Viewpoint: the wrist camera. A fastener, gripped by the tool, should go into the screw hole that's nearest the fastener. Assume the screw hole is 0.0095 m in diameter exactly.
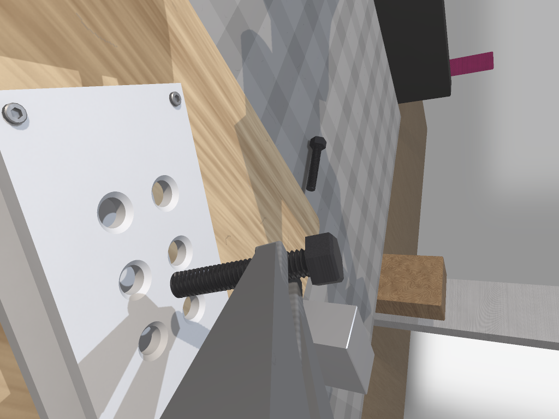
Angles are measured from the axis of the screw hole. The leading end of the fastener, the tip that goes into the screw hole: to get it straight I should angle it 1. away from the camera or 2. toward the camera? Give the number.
1
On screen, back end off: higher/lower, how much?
Higher, 14°
